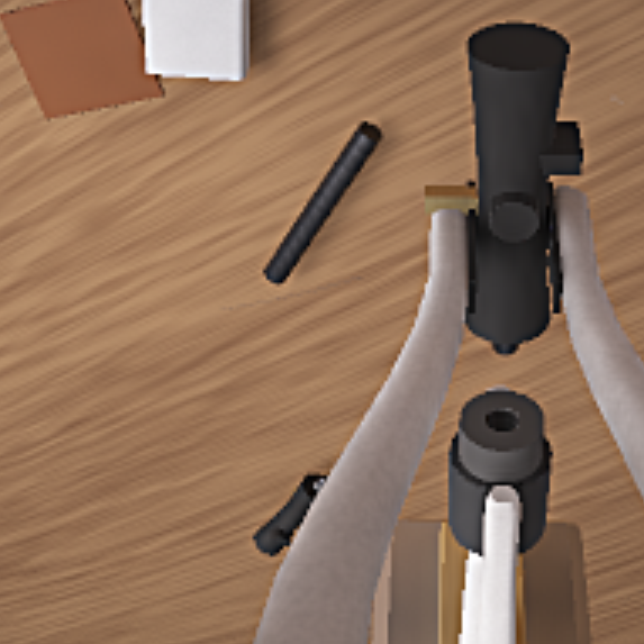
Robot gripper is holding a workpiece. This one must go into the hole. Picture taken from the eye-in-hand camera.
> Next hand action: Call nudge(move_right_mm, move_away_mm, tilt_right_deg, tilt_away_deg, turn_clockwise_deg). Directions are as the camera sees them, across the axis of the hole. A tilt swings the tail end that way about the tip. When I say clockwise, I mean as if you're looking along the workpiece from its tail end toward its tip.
nudge(0.1, -0.1, 0, 0, 0)
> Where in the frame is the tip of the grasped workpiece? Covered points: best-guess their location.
(505, 347)
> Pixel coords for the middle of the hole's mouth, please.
(502, 419)
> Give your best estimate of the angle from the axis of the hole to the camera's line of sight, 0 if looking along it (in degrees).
44
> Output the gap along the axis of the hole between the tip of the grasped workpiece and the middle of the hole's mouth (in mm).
14.6
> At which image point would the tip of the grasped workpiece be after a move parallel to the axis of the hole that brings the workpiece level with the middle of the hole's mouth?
(501, 419)
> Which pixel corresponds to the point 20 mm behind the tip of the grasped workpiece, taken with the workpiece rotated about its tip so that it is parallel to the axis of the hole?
(510, 234)
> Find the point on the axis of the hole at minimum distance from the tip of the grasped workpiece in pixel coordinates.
(505, 348)
